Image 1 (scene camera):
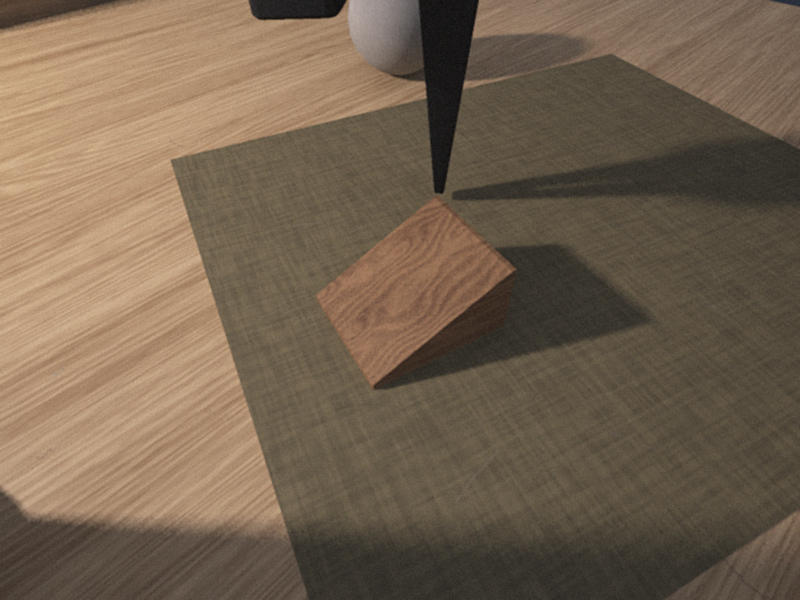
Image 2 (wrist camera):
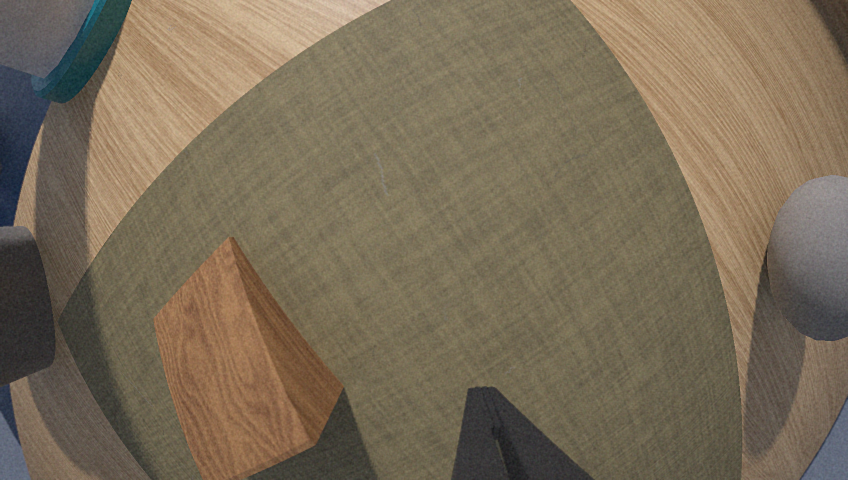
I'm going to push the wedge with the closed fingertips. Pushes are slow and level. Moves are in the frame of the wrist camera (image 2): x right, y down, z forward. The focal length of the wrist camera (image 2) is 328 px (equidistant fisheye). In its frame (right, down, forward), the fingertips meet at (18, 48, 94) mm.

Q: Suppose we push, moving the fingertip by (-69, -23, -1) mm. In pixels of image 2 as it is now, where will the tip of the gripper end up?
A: (261, 319)

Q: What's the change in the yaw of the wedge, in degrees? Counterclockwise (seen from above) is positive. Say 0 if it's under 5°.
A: 17

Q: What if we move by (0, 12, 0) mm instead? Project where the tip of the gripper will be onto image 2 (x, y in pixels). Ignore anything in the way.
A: (478, 424)

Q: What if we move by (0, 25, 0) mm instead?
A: (475, 454)
